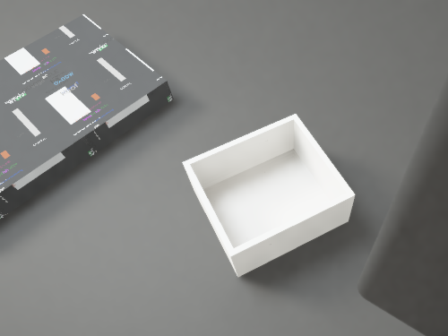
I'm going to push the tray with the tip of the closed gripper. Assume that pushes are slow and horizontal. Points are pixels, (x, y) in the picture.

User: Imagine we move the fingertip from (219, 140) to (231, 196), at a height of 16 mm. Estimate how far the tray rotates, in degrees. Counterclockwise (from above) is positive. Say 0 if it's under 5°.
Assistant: 31

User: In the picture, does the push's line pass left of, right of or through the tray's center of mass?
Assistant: Left of it

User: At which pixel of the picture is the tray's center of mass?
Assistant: (268, 196)
